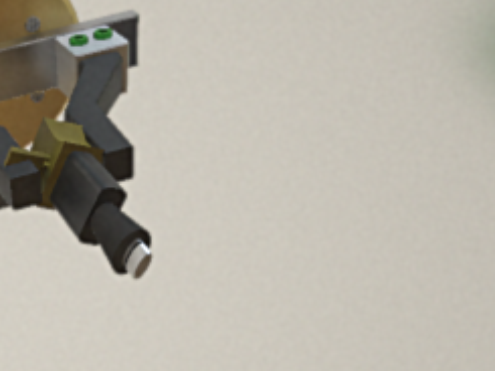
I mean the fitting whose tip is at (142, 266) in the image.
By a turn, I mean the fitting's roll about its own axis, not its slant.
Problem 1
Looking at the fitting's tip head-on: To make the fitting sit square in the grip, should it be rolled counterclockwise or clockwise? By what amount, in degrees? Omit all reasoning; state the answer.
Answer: Counterclockwise, 27 degrees
